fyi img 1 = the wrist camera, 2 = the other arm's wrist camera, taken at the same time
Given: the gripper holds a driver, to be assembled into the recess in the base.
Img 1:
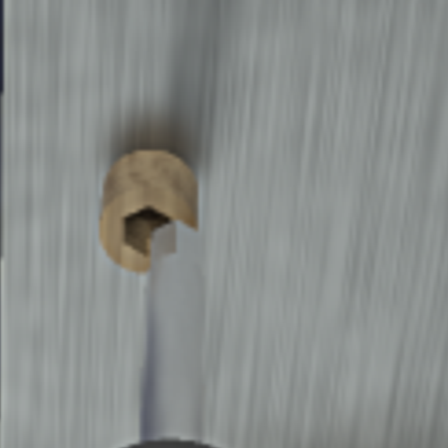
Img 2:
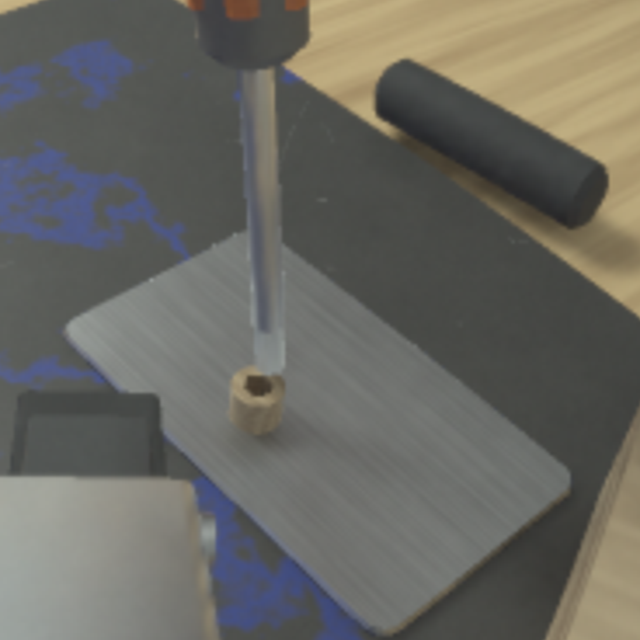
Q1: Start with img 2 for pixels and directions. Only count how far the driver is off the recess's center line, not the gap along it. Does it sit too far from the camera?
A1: Yes.
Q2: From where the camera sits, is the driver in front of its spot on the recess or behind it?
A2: behind
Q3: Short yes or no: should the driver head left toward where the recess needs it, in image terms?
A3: Yes
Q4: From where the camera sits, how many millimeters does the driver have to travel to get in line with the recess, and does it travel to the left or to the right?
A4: 1.8 mm, to the left
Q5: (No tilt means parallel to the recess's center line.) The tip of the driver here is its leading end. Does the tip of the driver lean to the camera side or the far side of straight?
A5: It leans to the camera side, by 8°.
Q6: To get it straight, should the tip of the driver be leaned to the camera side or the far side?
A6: Lean it 8° to the far side.
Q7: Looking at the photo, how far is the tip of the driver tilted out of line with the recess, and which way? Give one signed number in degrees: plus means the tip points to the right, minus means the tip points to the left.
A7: 7°
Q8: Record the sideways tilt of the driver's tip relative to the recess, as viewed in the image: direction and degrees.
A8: Right, 7°
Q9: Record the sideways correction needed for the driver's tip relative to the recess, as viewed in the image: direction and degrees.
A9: Left, 7°
